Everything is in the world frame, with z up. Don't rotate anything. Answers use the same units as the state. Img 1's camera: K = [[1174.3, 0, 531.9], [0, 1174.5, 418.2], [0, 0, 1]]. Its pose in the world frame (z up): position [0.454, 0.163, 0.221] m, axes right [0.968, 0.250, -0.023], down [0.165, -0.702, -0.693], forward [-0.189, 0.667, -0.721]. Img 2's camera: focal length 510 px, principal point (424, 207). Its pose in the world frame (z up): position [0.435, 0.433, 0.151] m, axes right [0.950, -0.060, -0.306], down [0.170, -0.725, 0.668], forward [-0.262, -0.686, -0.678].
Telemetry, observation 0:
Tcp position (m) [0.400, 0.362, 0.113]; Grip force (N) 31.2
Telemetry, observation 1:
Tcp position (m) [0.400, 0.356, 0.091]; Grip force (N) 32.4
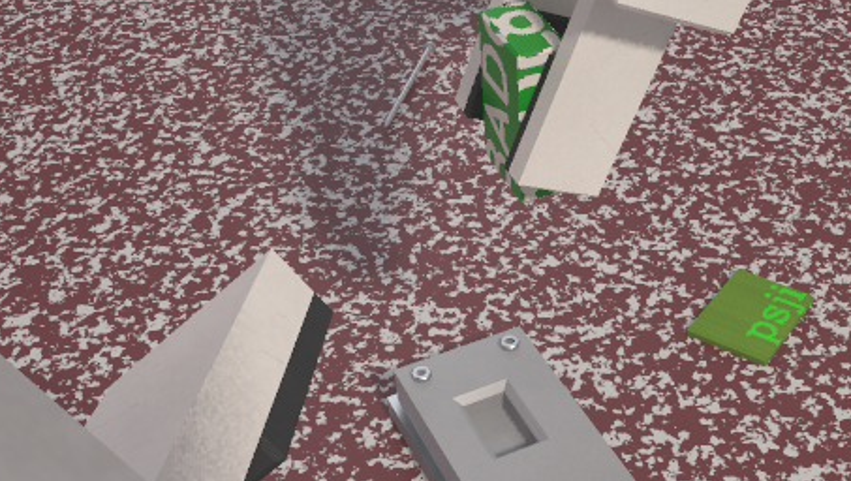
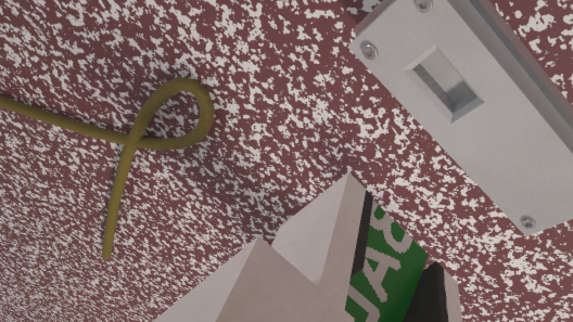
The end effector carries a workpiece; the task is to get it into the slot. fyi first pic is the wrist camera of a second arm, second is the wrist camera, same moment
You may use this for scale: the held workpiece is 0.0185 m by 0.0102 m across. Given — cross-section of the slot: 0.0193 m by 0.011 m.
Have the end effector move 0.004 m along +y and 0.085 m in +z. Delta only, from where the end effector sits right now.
[0.000, 0.004, 0.085]
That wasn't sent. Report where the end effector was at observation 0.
[0.400, 0.362, 0.113]
